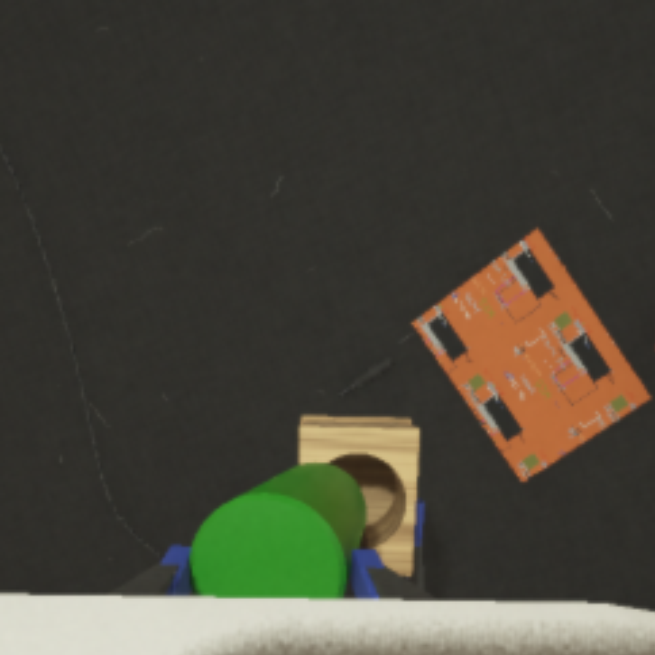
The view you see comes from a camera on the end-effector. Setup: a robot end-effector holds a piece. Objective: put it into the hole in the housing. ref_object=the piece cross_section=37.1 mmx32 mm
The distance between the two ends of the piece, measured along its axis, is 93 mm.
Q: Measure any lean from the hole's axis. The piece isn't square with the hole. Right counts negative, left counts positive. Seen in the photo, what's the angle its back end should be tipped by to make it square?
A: -5°
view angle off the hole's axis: 8 degrees
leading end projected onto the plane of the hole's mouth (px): (317, 502)
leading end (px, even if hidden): (316, 512)
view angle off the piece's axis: 10 degrees
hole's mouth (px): (356, 502)
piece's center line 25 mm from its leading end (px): (306, 524)
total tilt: 5 degrees
